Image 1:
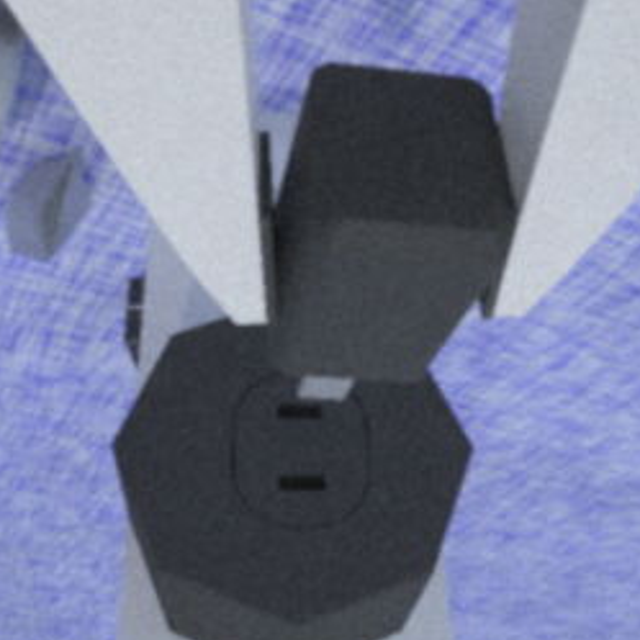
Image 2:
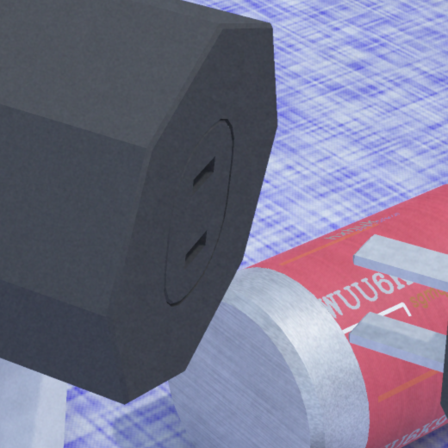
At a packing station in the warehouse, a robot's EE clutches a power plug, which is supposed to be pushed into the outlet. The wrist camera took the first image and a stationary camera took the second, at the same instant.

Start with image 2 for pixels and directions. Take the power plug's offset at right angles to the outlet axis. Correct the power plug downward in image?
No

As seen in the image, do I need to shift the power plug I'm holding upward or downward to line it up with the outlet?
upward

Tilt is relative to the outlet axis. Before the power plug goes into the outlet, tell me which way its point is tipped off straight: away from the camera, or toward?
Away

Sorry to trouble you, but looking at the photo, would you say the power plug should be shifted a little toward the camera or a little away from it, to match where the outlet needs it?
toward

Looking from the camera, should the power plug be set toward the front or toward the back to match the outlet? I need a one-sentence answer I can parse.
It should be set toward the front.

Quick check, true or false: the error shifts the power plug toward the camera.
False
